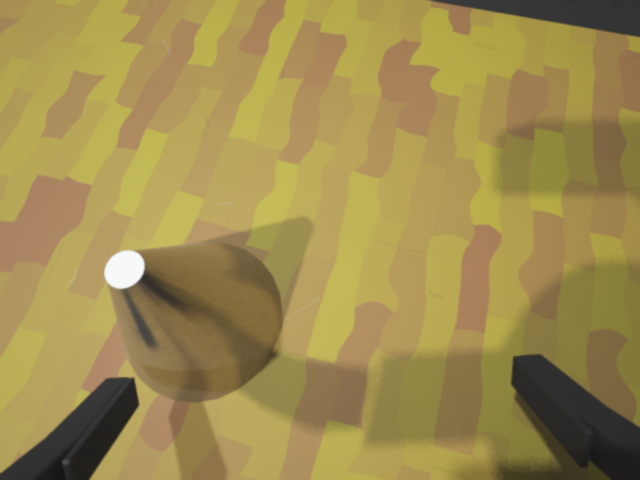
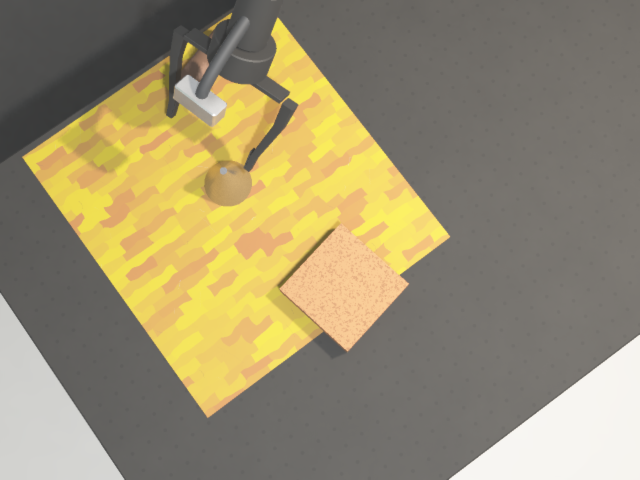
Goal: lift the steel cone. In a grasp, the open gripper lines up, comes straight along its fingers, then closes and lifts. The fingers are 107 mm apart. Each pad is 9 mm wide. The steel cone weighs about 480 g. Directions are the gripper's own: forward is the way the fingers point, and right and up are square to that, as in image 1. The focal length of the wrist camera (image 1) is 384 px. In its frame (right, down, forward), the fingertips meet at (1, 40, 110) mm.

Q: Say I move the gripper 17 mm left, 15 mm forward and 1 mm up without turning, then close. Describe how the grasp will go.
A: A finger catches its edge, and pushes it aside.
